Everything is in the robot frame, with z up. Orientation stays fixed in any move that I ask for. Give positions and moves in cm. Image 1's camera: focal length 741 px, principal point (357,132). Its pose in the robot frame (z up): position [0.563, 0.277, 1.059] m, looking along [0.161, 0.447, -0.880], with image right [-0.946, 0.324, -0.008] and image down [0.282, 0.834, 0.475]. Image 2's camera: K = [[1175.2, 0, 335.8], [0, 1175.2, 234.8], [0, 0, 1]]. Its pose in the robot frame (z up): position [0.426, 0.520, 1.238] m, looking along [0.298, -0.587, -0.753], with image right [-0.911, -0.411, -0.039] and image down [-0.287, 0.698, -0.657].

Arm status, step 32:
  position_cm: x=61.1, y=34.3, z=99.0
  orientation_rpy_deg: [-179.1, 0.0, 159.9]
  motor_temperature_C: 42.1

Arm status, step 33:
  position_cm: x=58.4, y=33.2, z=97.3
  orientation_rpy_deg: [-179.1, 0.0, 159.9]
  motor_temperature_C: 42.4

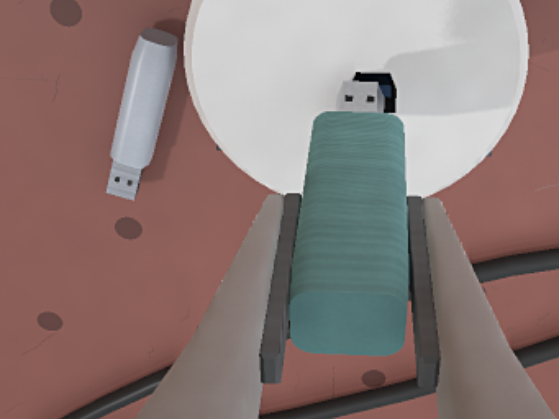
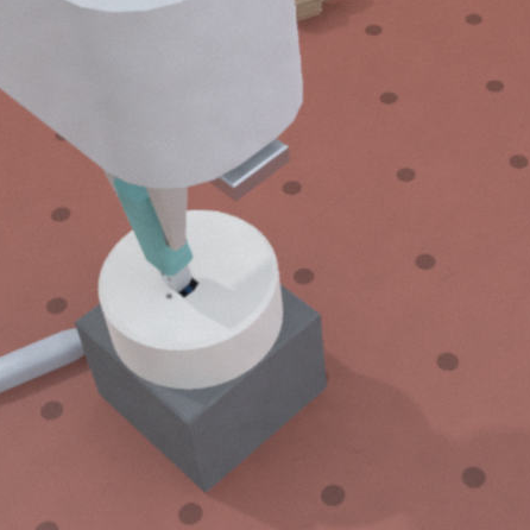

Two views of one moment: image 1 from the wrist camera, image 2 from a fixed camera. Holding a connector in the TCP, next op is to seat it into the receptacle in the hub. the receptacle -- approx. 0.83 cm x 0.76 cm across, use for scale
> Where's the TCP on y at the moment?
33.2

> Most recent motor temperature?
42.4 C

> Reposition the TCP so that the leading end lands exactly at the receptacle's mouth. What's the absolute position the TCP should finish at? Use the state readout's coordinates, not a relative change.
x=58.2, y=33.2, z=97.1

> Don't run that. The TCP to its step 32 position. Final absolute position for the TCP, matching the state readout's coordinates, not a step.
x=61.1, y=34.3, z=99.0
